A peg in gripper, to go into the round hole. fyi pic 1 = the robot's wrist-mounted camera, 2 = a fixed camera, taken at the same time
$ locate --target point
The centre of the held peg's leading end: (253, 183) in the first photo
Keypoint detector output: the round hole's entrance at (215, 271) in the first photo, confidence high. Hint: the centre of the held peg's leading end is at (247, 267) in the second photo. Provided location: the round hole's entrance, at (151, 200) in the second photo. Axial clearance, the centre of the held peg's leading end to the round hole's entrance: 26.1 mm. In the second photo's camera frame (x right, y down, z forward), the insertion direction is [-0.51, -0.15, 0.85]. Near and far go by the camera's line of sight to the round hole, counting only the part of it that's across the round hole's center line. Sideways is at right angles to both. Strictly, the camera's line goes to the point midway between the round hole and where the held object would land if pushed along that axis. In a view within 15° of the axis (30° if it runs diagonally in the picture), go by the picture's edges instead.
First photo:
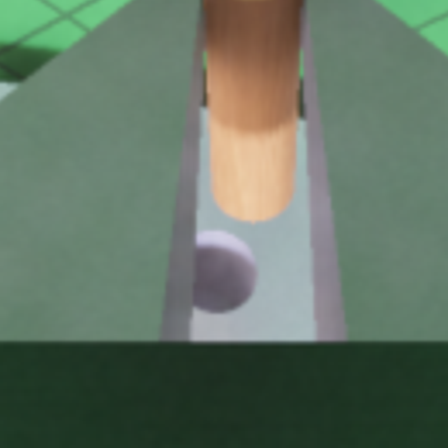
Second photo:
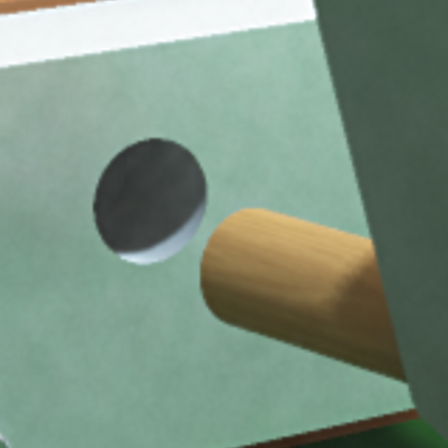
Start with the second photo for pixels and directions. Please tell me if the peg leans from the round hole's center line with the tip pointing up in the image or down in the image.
down

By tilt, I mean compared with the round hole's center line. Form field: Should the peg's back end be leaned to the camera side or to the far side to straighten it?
The back end should be leaned 8° to the camera side.

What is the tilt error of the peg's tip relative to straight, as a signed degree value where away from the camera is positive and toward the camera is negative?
-8°

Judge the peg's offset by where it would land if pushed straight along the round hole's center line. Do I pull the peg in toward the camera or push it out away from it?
Push it out away from the camera, 1.0 mm.

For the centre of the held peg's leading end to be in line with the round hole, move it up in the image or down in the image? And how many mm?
up, 2.2 mm

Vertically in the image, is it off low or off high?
Low
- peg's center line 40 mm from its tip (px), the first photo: (253, 19)
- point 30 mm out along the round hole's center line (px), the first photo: (243, 175)
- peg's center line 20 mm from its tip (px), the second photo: (370, 304)
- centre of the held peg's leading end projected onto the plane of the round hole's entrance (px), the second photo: (135, 215)
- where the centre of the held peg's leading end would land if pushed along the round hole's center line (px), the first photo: (227, 264)
